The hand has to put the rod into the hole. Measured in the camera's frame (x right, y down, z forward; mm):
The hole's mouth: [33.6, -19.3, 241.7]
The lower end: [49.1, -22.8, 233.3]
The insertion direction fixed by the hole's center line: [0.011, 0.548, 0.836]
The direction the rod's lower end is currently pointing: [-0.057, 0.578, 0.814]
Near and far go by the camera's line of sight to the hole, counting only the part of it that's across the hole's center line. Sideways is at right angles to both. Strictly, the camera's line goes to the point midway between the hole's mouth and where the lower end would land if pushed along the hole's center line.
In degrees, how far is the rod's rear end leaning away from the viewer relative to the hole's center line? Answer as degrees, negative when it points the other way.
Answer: 3

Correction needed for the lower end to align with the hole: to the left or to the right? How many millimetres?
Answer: 15.5 mm left

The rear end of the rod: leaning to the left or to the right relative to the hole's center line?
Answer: right
